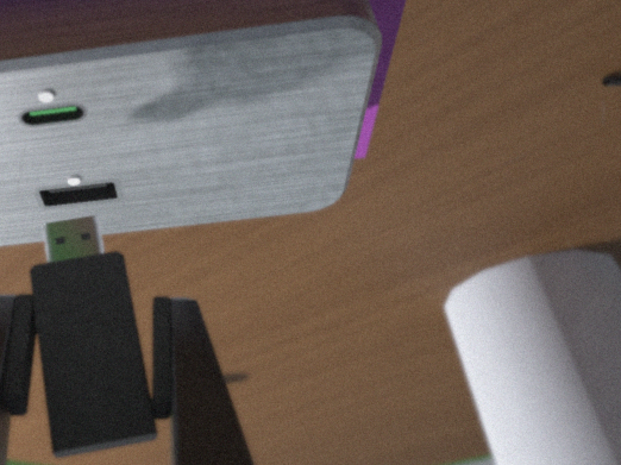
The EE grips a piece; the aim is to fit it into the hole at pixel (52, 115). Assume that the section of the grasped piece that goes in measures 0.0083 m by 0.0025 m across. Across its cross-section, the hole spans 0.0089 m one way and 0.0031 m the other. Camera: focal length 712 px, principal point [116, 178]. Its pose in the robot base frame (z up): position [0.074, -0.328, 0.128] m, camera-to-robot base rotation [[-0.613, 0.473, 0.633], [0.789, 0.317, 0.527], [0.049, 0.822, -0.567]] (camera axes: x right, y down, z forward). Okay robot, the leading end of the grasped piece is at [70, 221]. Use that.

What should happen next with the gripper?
Swing the piece's tail end 7 deg to the left and 7 deg toward the viewer, pivoting on its tip. Turn it 6 deg anticlockwise, as seen from its tail end. Move the piece 2.4 mm to the left and 11.2 mm toward the viewer. Then guide it straight in.
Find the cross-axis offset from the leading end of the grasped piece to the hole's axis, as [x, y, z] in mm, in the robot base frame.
[-7.9, -8.4, 0.0]
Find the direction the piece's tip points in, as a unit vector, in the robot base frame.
[-0.02, -0.18, -0.98]
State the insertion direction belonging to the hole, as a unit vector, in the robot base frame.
[0.00, 0.00, -1.00]
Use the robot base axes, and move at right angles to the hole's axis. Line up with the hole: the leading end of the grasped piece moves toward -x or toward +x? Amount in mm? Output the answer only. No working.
-x, 7.9 mm
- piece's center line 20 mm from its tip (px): [91, 356]
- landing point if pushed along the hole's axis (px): [69, 162]
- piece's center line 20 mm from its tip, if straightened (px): [72, 352]
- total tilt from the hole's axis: 10 deg
